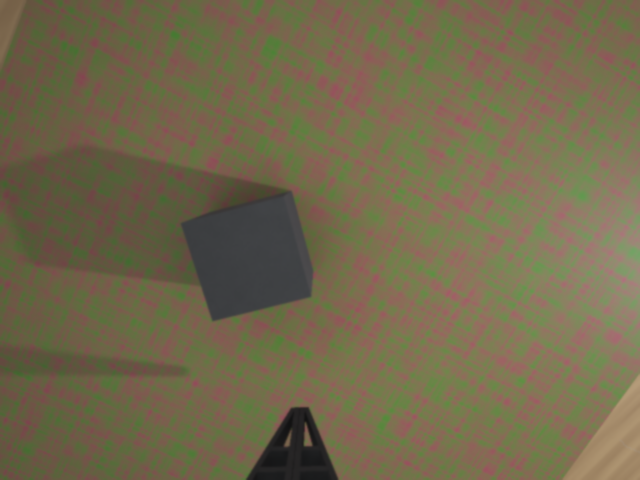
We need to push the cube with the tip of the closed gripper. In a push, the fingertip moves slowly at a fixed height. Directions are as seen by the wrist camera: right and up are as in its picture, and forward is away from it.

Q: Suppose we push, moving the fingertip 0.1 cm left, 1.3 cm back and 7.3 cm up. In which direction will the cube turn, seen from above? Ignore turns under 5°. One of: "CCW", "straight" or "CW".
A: CCW
